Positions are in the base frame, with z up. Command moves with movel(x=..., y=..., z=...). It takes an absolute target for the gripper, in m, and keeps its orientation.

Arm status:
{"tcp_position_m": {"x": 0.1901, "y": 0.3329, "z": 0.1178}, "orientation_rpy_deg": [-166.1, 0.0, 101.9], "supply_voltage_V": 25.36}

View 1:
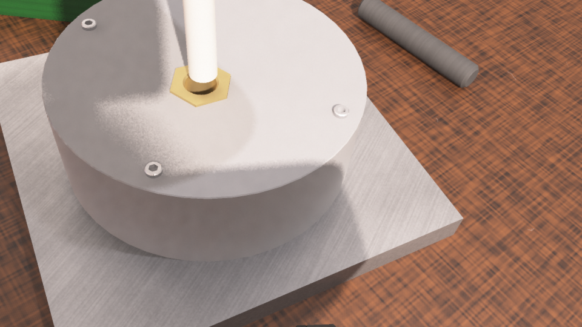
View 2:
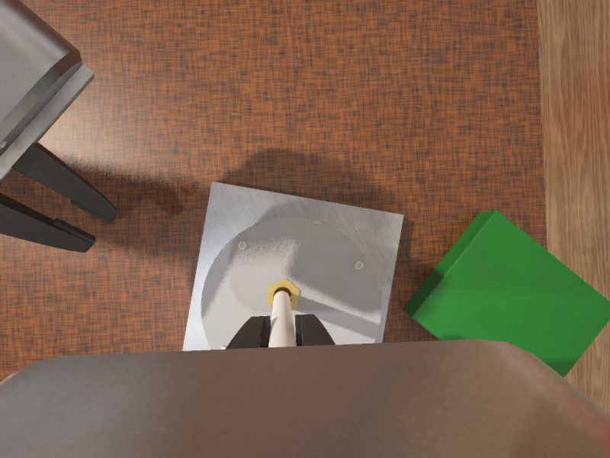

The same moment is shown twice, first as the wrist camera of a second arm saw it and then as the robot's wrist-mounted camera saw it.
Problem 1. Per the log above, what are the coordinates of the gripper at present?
{"x": 0.1901, "y": 0.3329, "z": 0.1178}
